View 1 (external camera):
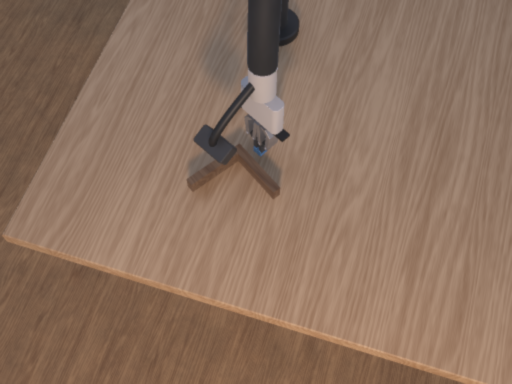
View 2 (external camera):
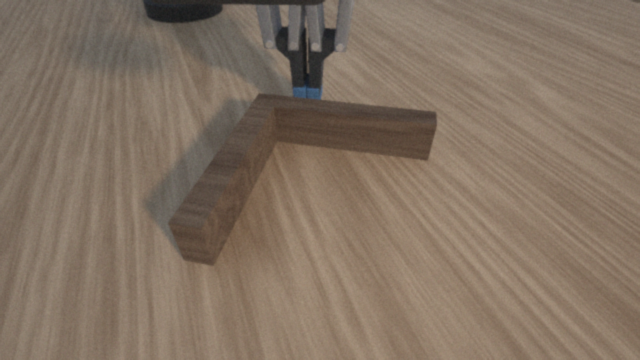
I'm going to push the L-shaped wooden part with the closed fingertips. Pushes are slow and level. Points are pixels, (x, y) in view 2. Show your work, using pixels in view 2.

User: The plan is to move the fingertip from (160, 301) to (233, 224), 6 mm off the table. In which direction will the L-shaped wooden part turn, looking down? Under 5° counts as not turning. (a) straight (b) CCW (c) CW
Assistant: Center of mass: (295, 146)
The line of the push goes through the center of mass.
That leaves almost no lever to turn it.
Answer: a
